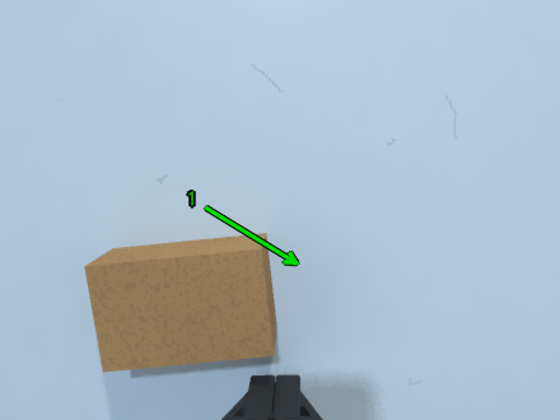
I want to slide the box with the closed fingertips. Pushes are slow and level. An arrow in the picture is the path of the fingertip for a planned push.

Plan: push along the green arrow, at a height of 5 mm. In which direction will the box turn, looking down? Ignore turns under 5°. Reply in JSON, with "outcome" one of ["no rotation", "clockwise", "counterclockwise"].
{"outcome": "clockwise"}
